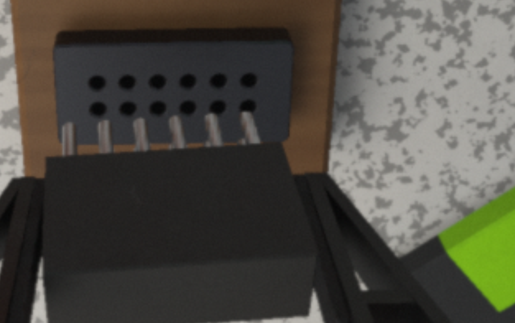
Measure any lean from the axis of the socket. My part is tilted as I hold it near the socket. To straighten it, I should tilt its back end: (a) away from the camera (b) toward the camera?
b

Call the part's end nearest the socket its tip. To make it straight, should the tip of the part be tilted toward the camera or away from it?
The tip should be tilted 9° away from the camera.

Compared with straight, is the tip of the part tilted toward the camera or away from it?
The tip is tilted 9° toward the camera.

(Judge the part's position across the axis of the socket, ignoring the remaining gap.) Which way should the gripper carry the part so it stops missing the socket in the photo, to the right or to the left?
It should carry it to the right.

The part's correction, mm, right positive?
2.8 mm

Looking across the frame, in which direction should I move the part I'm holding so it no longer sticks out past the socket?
To the right.

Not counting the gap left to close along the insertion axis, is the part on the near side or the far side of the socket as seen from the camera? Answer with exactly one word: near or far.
near

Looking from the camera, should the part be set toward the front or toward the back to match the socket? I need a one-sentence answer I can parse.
It should be set toward the back.

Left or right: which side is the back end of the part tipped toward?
Right

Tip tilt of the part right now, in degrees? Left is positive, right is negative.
+4°

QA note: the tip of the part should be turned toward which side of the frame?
Right
